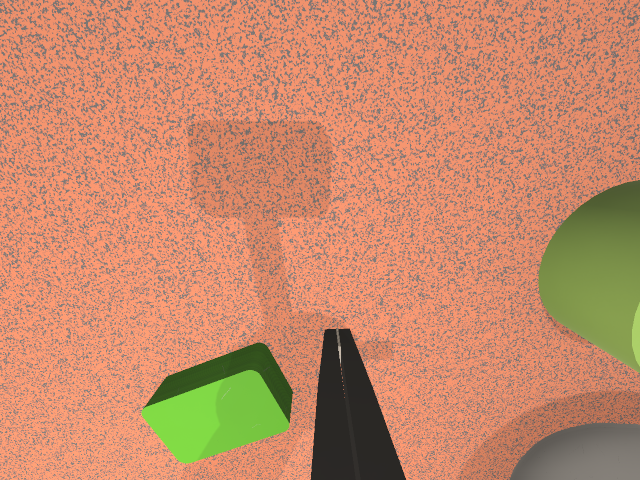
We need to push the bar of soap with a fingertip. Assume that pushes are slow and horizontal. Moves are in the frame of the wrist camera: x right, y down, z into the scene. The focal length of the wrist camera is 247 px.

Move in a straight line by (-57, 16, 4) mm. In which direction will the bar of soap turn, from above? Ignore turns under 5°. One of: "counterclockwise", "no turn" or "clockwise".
counterclockwise

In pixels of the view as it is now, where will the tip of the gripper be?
(245, 359)

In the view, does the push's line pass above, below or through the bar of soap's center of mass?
Above it

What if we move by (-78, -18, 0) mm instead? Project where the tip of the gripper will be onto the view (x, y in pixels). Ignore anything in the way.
(210, 306)

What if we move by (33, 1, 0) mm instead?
(390, 336)
